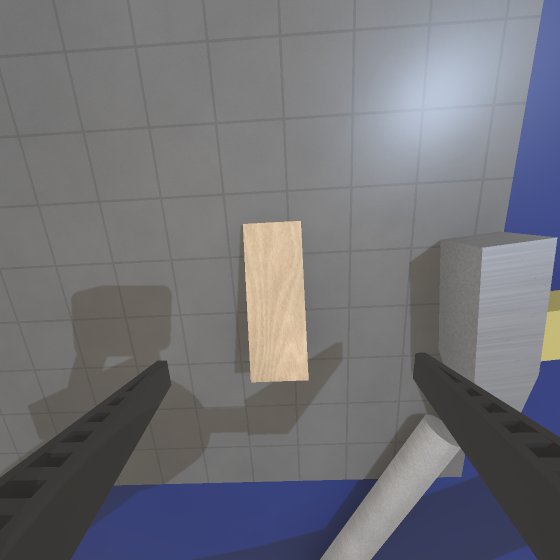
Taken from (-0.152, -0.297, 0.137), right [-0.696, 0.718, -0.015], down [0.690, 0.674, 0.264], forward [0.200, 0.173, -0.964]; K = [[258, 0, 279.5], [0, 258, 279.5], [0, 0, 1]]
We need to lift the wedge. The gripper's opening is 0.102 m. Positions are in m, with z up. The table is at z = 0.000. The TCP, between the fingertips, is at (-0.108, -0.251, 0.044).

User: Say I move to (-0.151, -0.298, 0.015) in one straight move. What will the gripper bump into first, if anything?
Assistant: Nothing

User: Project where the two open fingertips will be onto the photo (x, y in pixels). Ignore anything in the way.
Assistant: (171, 214) and (394, 204)

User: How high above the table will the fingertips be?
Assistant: 0.015 m
